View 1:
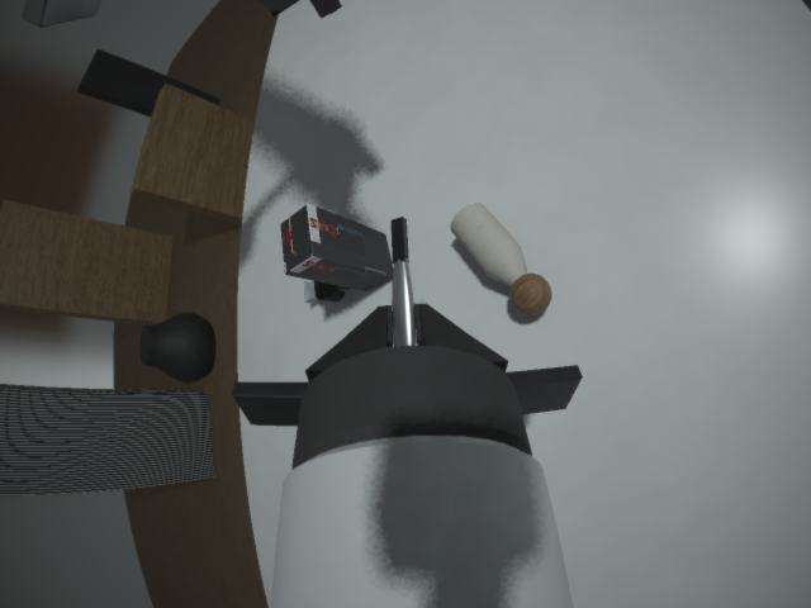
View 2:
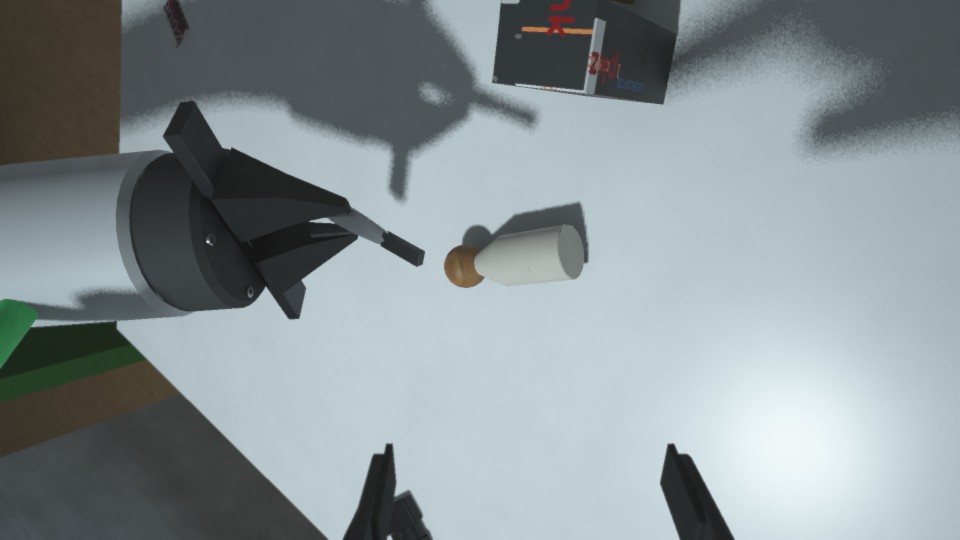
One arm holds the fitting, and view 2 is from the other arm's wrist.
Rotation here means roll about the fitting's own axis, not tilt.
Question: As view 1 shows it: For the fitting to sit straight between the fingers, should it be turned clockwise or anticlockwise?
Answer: Clockwise

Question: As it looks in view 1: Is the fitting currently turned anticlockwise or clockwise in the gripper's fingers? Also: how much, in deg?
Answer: Anticlockwise, 32 degrees

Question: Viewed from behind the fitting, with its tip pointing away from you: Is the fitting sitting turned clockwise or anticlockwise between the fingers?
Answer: Anticlockwise
